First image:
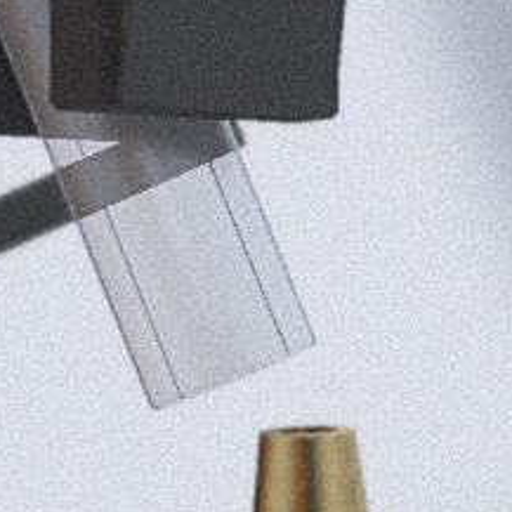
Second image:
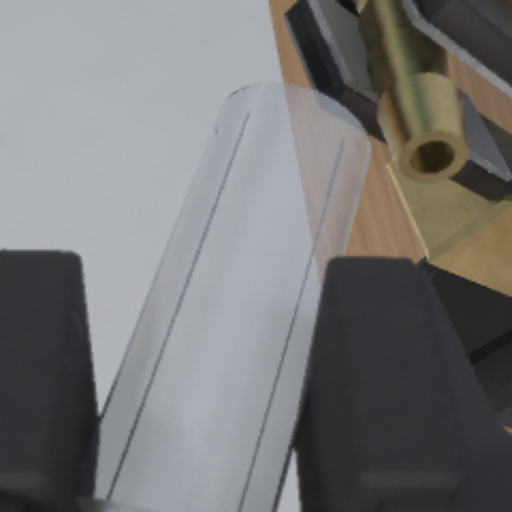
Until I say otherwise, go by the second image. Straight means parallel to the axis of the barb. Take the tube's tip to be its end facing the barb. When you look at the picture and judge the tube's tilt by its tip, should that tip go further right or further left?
The tip should go further left.
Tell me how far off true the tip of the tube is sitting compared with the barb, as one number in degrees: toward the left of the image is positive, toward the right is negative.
-20°
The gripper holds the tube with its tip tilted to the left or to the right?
The tip is tilted to the right.
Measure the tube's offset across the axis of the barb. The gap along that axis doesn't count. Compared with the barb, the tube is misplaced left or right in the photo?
Left
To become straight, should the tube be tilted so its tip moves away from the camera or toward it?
It should be tilted so its tip moves away from the camera.
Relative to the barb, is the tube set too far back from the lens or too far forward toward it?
Too far forward toward the lens, 7.5 mm.
